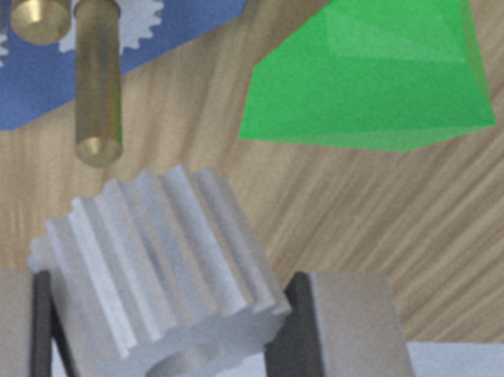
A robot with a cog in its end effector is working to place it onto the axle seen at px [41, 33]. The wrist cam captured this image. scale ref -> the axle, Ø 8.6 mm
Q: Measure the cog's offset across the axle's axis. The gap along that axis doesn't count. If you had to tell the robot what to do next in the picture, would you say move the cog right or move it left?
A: I'd say move it left.

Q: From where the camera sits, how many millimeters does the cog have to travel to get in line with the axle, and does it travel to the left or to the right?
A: 11.4 mm, to the left

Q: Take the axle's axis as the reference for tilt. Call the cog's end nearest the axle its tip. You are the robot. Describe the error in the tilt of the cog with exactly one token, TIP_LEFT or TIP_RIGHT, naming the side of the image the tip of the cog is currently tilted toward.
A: TIP_LEFT

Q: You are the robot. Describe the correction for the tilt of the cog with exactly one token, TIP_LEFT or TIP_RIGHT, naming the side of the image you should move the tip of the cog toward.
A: TIP_RIGHT

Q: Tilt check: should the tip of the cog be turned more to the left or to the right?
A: right
